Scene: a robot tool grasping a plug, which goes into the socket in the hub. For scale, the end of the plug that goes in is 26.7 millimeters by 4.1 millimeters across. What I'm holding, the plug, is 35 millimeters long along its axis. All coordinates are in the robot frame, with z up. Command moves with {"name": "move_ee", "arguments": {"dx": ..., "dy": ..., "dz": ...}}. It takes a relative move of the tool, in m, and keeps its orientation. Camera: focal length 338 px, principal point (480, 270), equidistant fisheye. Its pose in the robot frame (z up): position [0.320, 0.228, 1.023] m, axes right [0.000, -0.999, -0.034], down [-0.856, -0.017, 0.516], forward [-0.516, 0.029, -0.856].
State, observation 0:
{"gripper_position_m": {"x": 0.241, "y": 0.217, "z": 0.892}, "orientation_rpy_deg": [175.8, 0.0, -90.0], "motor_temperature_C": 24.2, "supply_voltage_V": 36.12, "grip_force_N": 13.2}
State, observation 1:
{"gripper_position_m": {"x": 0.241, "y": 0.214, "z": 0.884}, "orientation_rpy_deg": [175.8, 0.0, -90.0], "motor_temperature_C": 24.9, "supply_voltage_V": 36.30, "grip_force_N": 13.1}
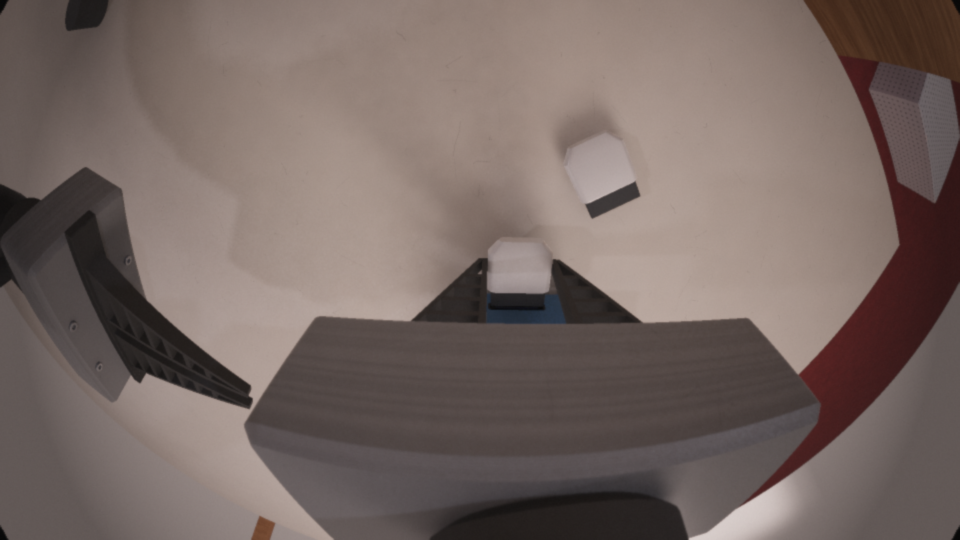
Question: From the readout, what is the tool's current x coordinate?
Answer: 0.241
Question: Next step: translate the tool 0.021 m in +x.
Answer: {"name": "move_ee", "arguments": {"dx": 0.021, "dy": 0.000, "dz": 0.000}}
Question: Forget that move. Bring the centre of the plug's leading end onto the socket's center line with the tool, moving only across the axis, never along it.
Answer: {"name": "move_ee", "arguments": {"dx": 0.000, "dy": 0.000, "dz": 0.000}}
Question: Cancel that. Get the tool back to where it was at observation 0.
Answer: {"name": "move_ee", "arguments": {"dx": 0.000, "dy": 0.003, "dz": 0.008}}
